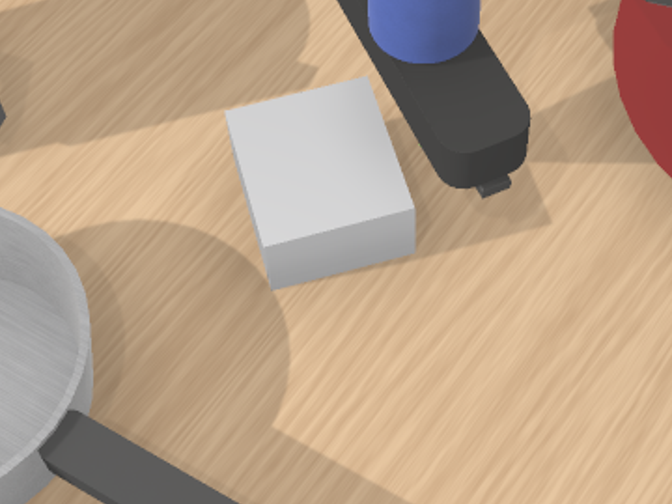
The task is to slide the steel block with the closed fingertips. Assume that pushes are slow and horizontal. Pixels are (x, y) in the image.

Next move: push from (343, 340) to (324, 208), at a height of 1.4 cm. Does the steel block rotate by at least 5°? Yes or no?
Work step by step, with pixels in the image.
In the image, it goes mostly up.
The center of mass is at (319, 182). Projected to the push's height, it's at (320, 187).
The push's line passes through the center of mass.
Pushing up, through the center of mass, slides it with almost no turn.
Answer: No
